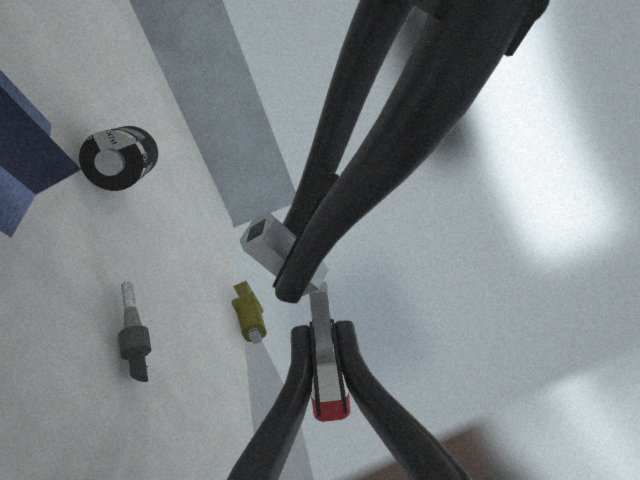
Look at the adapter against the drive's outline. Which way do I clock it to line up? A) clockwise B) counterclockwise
B
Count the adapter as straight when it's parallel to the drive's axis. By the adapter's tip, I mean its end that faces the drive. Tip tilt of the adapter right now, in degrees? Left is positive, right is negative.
-34°
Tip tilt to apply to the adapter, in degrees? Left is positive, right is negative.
+34°
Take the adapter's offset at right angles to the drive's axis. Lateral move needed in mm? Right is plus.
1.5 mm
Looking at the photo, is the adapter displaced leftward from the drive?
Yes
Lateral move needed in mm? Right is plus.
1.5 mm
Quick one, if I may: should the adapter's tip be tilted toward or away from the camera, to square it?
Toward
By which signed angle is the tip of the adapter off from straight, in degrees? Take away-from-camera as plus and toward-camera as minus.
+11°
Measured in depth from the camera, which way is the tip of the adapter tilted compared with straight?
Away from the camera
